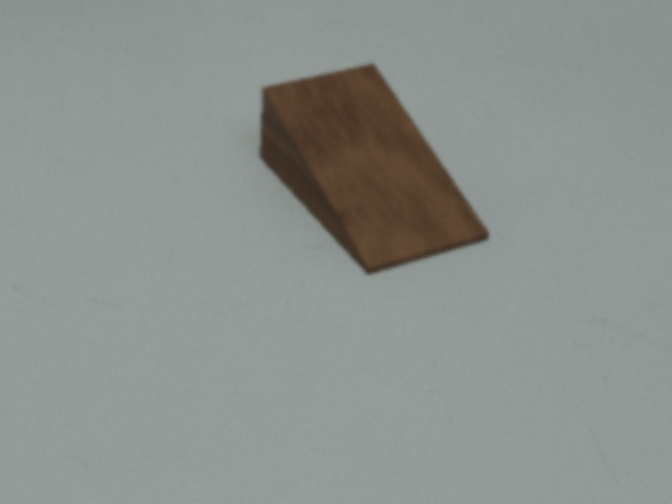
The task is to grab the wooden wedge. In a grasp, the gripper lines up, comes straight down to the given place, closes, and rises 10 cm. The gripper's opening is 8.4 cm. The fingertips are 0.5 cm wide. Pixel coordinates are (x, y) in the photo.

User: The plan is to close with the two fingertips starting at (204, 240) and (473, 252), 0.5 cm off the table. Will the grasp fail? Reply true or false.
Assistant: true
